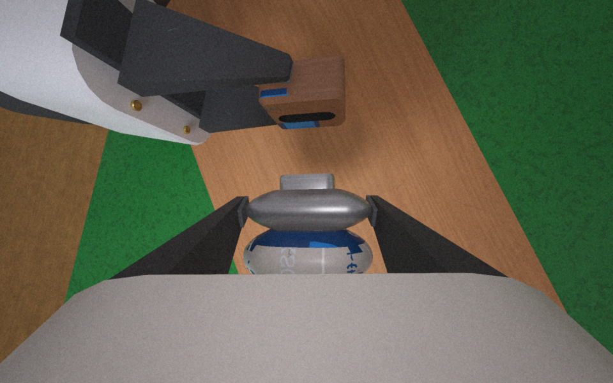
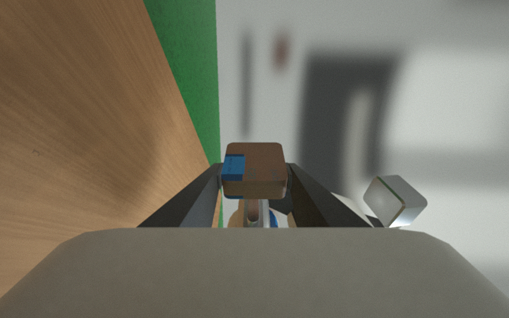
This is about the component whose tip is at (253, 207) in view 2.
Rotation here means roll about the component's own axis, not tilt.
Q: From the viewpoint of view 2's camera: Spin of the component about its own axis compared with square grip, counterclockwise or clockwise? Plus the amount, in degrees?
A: Clockwise, 9 degrees

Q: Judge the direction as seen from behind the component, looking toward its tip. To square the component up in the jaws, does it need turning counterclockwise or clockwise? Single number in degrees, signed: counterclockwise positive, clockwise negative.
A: -9

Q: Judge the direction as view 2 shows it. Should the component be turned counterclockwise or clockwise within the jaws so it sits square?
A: Counterclockwise

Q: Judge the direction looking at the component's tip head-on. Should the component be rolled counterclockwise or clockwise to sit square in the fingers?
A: Counterclockwise
